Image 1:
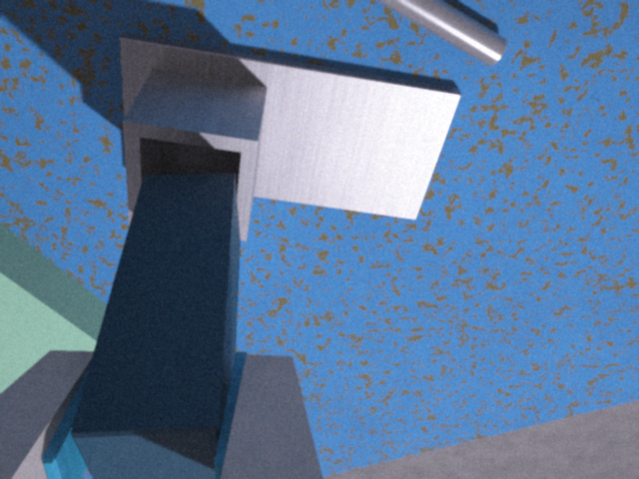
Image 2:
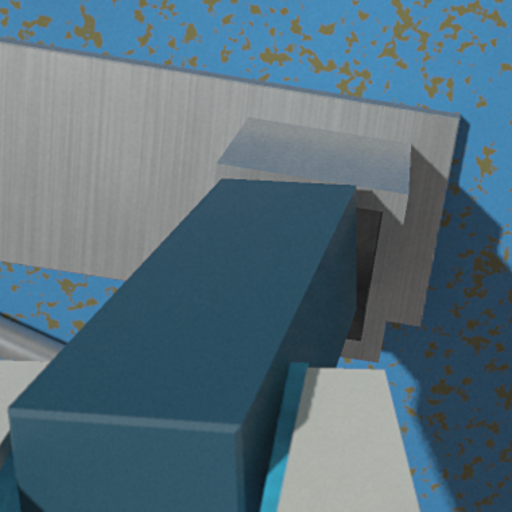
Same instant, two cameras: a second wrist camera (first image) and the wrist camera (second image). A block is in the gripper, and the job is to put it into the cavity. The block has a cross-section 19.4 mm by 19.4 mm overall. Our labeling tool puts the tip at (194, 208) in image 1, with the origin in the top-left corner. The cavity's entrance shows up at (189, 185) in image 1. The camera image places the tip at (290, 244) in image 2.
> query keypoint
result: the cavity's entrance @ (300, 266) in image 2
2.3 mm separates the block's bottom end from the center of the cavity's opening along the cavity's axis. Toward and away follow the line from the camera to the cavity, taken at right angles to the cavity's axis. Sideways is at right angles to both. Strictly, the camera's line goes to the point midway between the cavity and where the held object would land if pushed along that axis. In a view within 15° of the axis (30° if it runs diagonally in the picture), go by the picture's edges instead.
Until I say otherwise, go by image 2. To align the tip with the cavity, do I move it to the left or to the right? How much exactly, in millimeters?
right, 2.4 mm

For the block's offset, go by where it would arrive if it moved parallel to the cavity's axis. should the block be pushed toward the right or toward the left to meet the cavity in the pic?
toward the right

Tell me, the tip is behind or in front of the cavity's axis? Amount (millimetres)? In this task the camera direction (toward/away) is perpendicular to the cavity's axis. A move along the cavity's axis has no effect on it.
in front, 4.1 mm

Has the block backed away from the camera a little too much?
No

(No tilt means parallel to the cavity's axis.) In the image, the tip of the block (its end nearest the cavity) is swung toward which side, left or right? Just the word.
right

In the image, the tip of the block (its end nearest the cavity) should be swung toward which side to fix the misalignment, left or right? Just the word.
left

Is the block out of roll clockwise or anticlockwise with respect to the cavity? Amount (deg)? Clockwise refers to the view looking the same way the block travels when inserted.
anticlockwise, 8°

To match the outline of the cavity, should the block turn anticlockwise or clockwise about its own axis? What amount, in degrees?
clockwise, 8°

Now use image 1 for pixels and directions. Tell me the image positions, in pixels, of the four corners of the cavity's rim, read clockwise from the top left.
(139, 137), (241, 152), (233, 229), (142, 216)

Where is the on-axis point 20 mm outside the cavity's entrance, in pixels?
(171, 243)

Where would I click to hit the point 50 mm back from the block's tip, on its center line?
(166, 399)

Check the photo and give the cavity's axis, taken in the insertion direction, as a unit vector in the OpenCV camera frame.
[0.01, -0.65, 0.76]

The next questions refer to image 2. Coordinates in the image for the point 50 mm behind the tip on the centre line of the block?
(175, 441)

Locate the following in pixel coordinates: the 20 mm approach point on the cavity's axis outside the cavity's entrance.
(281, 330)

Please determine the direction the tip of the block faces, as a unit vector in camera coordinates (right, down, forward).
[0.09, -0.31, 0.95]

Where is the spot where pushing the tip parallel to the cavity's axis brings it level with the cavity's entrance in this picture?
(292, 238)

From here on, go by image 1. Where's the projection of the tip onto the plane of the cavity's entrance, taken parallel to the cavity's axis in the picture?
(196, 202)
